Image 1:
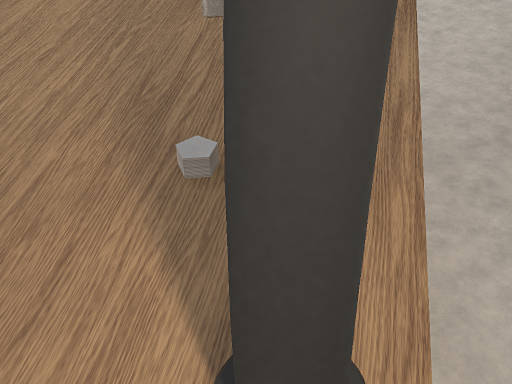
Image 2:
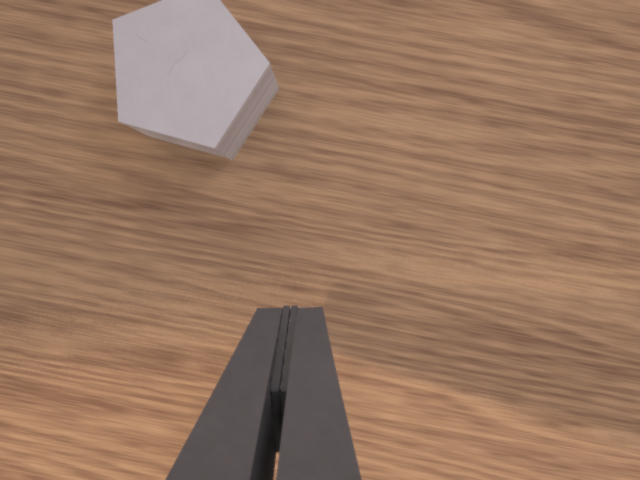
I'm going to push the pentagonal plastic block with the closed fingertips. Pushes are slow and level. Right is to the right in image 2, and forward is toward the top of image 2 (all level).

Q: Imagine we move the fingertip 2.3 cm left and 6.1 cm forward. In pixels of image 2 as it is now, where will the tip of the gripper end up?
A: (197, 86)

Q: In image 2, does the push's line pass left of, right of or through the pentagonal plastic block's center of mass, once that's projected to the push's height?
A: Through it

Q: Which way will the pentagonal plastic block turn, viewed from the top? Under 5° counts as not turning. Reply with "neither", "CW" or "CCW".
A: neither
